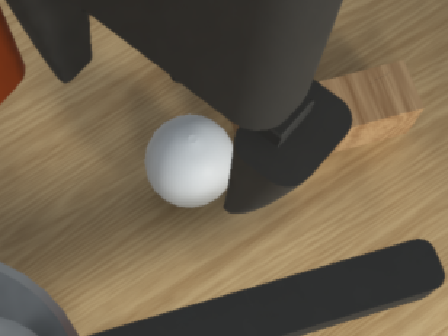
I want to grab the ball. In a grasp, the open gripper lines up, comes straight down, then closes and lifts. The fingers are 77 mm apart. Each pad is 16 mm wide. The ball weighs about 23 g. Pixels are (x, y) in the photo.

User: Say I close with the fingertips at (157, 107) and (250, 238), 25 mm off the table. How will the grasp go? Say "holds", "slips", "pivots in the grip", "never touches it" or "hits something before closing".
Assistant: holds
